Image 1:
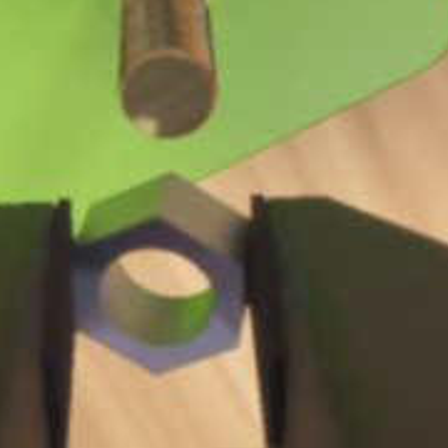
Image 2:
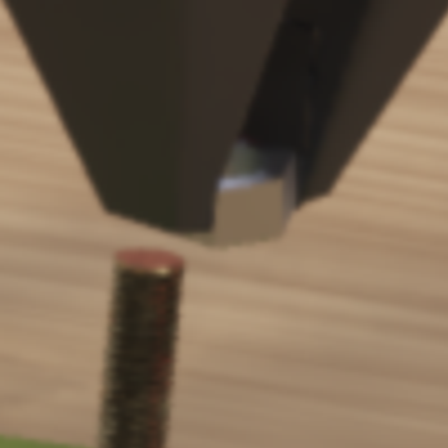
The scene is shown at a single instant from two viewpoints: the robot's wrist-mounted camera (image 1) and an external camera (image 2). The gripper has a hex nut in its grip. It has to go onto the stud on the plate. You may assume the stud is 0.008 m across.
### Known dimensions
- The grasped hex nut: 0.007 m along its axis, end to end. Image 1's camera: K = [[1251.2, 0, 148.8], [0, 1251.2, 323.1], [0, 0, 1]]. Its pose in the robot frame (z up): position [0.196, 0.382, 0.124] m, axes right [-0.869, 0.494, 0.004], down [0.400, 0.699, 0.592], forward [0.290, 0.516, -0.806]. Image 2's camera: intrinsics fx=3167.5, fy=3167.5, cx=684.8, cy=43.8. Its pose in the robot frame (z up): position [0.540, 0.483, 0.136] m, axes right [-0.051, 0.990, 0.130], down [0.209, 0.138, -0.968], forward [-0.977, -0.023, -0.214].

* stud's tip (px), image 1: (168, 97)
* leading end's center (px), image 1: (171, 250)
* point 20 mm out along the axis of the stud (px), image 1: (172, 233)
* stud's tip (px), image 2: (149, 257)
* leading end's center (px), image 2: (228, 221)
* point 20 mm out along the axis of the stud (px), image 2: (167, 77)
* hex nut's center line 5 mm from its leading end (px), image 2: (227, 177)
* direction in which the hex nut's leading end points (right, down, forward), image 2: [-0.03, 0.93, 0.36]
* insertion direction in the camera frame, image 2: [-0.13, 0.97, 0.21]
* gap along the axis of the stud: 6.7 mm
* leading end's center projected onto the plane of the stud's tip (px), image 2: (222, 281)
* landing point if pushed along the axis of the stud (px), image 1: (169, 207)
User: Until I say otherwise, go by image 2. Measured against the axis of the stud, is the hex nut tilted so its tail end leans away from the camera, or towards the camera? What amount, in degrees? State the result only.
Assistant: 8 deg towards
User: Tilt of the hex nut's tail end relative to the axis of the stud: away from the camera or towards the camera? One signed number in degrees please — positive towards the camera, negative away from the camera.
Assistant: 8
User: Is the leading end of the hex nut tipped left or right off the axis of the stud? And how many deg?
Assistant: 7 deg right
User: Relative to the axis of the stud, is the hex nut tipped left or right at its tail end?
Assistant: left
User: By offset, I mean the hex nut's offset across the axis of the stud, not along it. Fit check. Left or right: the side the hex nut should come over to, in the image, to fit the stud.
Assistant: Left
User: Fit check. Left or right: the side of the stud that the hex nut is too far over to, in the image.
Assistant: Right
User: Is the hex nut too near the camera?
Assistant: Yes
